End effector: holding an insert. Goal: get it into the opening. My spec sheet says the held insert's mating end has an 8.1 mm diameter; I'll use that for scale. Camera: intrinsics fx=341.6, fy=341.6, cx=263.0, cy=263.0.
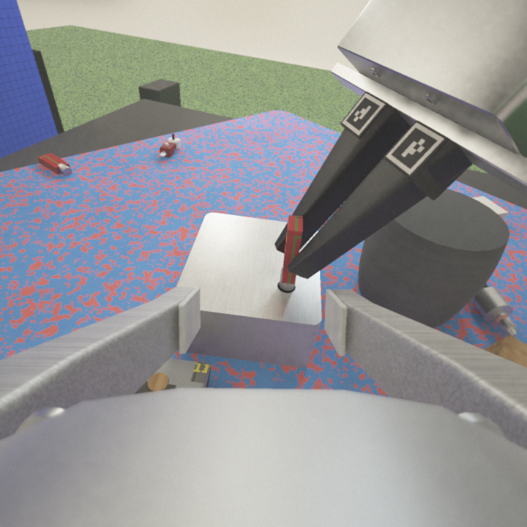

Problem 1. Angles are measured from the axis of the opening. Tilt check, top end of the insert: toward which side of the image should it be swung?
Right
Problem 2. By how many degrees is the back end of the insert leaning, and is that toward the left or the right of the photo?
2°, toward the left.
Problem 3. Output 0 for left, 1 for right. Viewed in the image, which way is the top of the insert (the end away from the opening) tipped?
0
